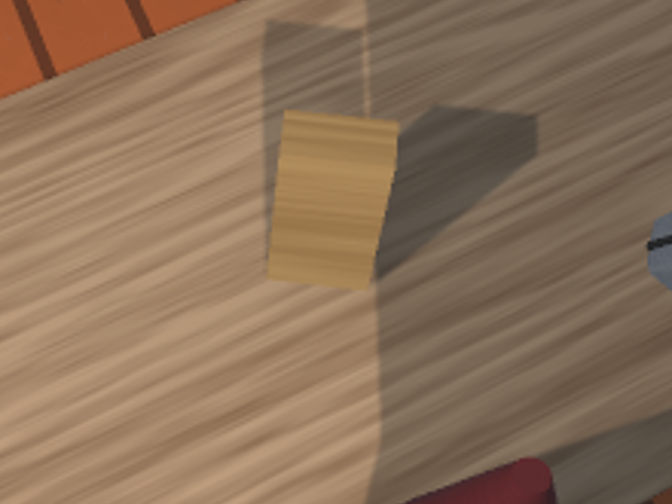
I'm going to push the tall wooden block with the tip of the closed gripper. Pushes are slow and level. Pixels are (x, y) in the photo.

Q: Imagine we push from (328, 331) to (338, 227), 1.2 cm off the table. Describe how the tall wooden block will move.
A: It slides, and turns counterclockwise by about 65° (seen from above).
